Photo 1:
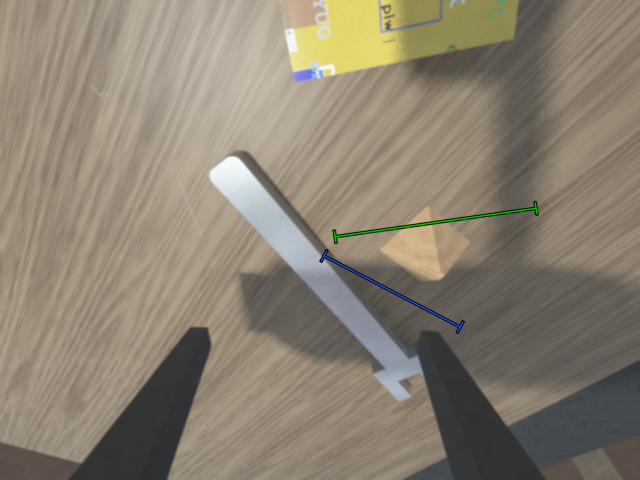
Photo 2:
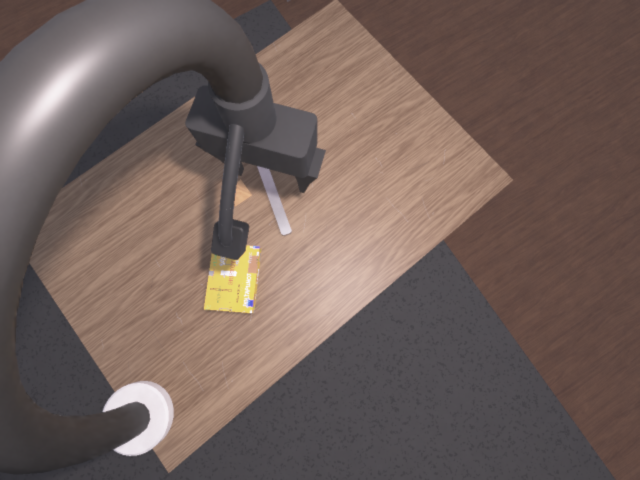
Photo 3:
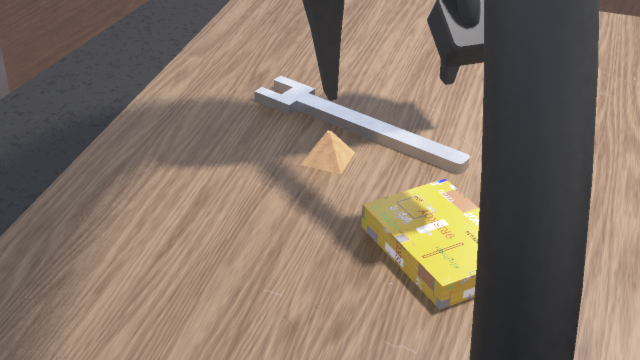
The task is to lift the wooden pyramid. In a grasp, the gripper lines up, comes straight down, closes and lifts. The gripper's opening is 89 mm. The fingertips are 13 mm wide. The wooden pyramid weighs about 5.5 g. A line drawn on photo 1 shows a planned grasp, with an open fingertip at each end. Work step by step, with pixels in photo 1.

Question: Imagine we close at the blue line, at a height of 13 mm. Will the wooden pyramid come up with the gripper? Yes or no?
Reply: Open fingertips: (324, 255) and (460, 327)
Way in: clear.
Between the pads: nothing. They close 9 mm to the side of it.
Answer: No
